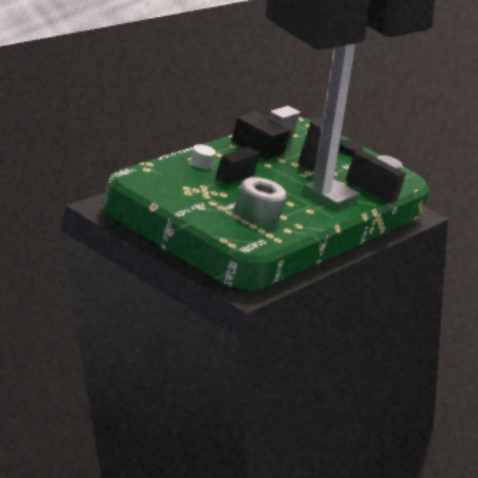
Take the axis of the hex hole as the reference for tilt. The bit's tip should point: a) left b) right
a
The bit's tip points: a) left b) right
b
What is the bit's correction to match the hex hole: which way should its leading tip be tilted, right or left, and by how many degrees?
Left, 7 degrees
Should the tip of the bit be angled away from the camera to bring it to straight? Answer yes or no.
no
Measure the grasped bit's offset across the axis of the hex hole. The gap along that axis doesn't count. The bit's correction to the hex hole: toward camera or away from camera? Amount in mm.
Away from camera, 4.9 mm.
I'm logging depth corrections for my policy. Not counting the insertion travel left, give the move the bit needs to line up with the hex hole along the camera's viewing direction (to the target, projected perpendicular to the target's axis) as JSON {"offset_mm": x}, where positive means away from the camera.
{"offset_mm": 4.9}
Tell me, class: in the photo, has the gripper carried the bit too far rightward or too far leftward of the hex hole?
It has carried it too far rightward.
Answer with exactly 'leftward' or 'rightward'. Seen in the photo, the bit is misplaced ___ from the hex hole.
rightward
